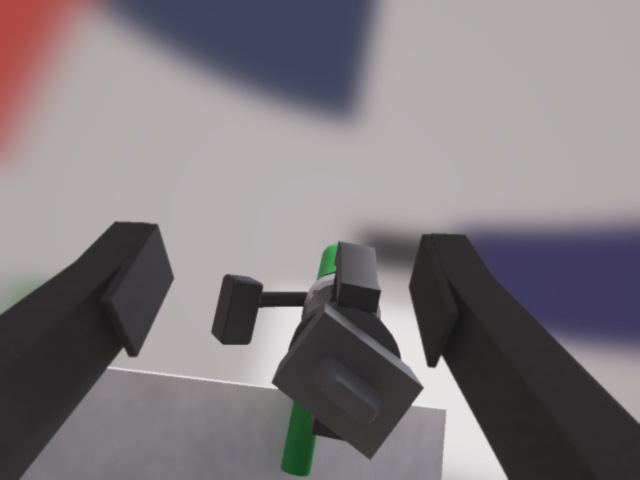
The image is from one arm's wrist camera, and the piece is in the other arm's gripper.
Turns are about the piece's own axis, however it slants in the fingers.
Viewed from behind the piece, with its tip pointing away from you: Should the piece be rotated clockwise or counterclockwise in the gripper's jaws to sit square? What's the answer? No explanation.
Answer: clockwise

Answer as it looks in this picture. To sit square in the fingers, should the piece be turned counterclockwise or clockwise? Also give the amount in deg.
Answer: counterclockwise, 26 degrees
